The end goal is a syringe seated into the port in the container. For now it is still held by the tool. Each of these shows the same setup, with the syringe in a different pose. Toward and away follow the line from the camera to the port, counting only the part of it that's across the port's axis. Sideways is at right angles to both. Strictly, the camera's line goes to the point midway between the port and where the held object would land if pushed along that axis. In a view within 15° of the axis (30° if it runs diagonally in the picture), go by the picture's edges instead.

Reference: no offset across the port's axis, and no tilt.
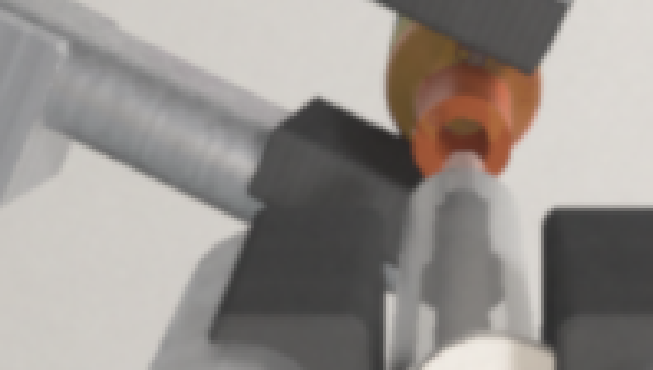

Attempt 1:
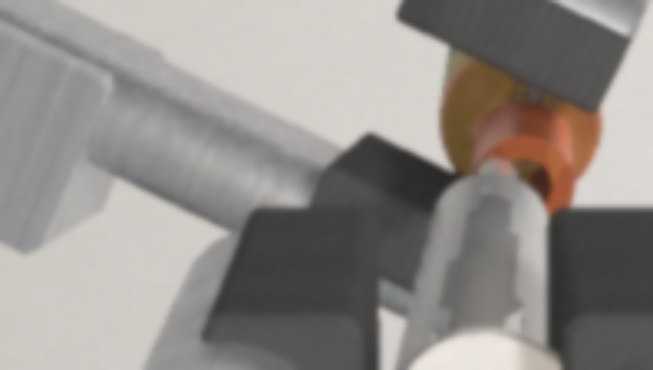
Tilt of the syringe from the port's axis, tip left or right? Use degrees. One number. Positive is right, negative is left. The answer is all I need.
1.8
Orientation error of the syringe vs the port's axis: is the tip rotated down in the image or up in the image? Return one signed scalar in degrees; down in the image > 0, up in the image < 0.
0.4
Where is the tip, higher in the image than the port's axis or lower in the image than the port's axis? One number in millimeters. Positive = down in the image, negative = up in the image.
-1.5
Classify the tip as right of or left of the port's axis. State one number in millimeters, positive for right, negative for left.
-2.8
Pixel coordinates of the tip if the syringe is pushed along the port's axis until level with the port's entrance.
(497, 172)
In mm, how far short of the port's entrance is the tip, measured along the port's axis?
Unclear when looking along the axis: about 0 to 16 mm. A side view would settle it.

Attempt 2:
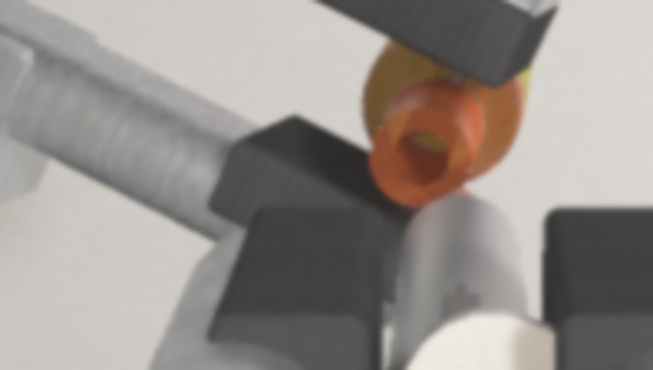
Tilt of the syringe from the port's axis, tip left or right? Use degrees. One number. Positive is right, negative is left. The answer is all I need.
-4.0
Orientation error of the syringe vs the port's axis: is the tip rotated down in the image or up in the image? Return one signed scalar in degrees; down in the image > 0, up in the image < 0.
1.7
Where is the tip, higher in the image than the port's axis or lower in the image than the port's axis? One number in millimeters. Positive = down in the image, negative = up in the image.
4.3
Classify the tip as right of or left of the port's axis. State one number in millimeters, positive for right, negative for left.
4.6
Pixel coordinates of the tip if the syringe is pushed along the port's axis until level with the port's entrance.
(463, 197)
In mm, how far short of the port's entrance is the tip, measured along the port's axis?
Unclear when looking along the axis: about 0 to 19 mm. A side view would settle it.

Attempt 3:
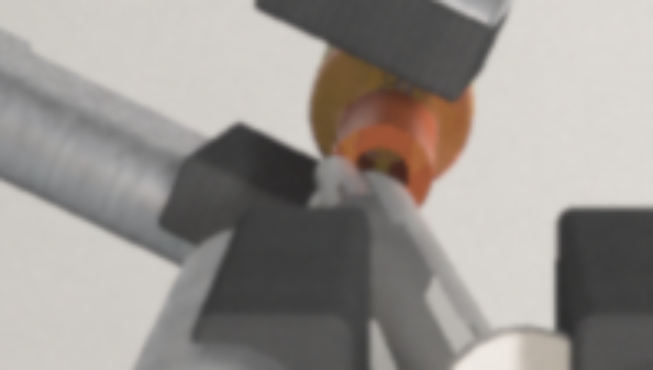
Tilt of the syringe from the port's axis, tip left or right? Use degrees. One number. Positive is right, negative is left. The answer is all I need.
-10.5
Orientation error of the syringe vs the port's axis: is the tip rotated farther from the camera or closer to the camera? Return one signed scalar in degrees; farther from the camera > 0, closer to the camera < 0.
2.5
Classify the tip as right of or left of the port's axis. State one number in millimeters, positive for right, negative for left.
-4.6
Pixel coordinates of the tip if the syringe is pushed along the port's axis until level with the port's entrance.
(336, 171)
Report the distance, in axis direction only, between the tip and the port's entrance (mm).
2.0 mm

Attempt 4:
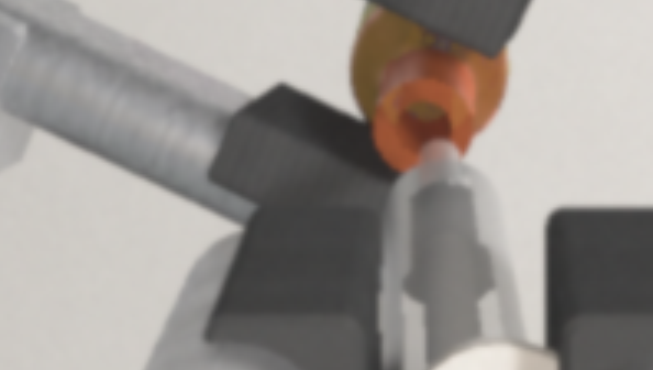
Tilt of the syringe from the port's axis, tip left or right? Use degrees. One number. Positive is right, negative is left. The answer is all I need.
-2.0
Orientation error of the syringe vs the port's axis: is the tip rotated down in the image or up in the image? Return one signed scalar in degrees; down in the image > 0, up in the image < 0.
-1.2
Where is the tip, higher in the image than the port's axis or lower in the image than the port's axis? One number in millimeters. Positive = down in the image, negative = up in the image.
1.1
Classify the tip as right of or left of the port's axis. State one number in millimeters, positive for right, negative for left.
1.8
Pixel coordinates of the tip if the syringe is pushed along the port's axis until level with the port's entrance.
(440, 137)
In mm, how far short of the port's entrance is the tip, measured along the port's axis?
Unclear when looking along the axis: about 2 to 24 mm. A side view would settle it.

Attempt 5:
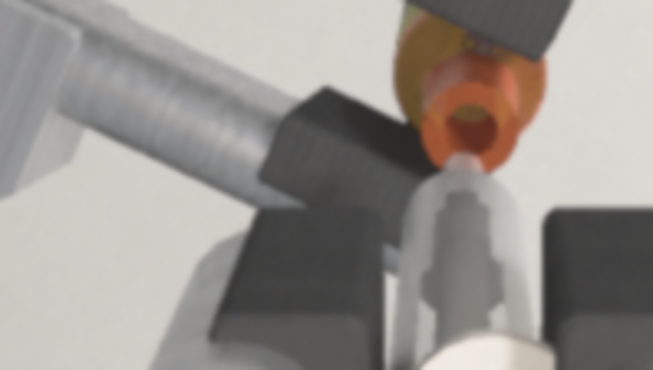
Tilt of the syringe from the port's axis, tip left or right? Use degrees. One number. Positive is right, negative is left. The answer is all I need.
0.0
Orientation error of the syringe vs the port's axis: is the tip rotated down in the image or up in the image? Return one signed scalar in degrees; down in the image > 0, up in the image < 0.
0.0
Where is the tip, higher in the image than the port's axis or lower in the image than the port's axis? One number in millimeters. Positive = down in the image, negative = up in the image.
1.0
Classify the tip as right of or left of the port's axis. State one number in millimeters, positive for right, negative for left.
-0.9
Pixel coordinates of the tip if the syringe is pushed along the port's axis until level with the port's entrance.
(463, 138)
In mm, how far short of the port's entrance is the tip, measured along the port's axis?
Unclear when looking along the axis: about 8 to 30 mm. A side view would settle it.

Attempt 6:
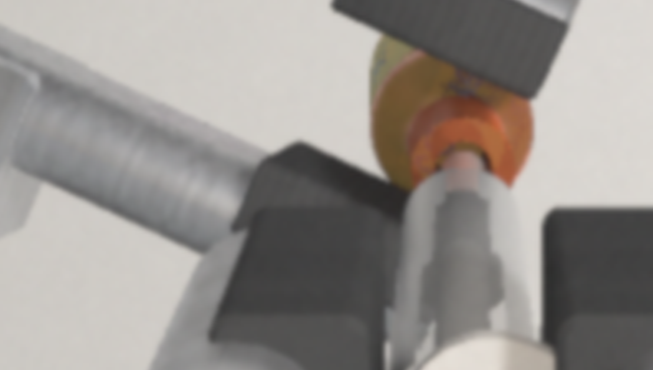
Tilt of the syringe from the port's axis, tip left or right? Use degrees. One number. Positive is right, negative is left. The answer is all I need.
2.7
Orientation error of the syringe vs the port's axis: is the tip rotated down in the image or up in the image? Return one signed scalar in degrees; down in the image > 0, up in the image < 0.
-5.1
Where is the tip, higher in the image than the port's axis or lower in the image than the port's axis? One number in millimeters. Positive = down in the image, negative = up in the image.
0.0
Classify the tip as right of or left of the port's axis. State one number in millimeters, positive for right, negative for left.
-0.1
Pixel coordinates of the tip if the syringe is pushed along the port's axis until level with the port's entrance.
(462, 170)
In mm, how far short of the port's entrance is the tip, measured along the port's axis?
Unclear when looking along the axis: about 0 to 14 mm. A side view would settle it.

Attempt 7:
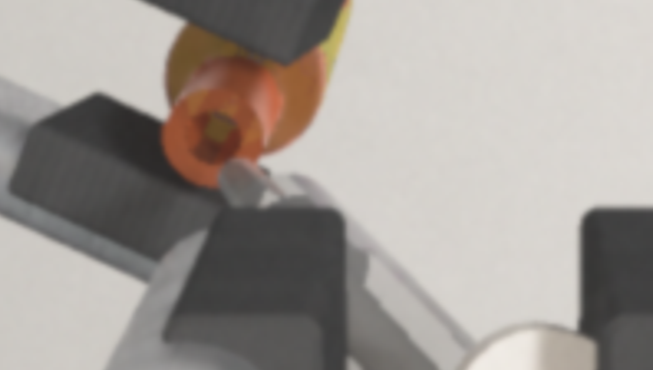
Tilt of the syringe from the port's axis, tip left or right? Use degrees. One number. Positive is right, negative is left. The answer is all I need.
-16.4
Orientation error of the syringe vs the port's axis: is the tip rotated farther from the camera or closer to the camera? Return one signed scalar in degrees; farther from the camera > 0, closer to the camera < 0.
8.7
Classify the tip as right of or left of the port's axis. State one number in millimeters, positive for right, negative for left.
4.3
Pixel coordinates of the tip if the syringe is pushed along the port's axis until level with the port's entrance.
(251, 150)
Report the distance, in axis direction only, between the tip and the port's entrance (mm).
11.6 mm
